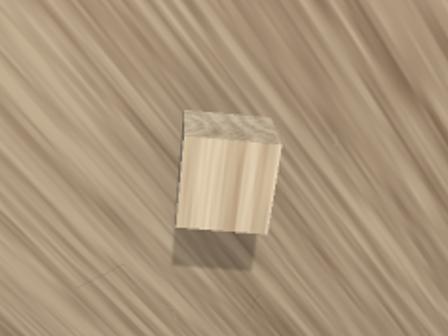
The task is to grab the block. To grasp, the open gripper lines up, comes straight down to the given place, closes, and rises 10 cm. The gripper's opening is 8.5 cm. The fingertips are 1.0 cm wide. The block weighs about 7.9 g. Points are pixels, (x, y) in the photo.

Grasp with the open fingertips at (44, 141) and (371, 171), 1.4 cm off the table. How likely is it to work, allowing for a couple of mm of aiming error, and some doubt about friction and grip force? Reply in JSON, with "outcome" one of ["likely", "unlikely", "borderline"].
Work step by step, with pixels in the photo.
Way in: clear.
The fingers overlap it by 0.9 cm from their tips.
Width at the pads: 2.3 cm
Once gripped, the pads press on it head-on.
Weight: about 7.9 g
Center of mass: (224, 170), 0.4 cm horizontally from the middle of where it's gripped
The pads can hold that.
Answer: {"outcome": "likely"}
